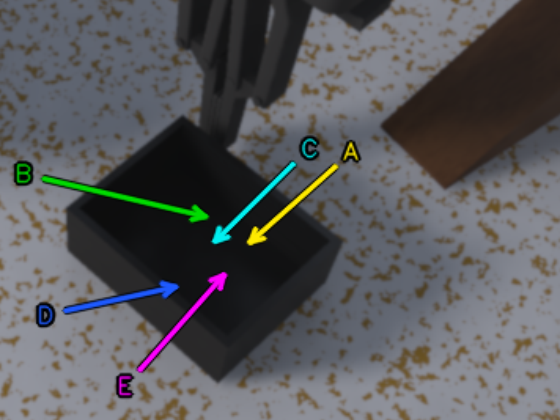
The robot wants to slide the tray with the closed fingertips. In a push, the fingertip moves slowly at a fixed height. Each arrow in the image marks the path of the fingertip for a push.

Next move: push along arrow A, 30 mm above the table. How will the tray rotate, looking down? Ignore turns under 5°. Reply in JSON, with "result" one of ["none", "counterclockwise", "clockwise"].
{"result": "clockwise"}
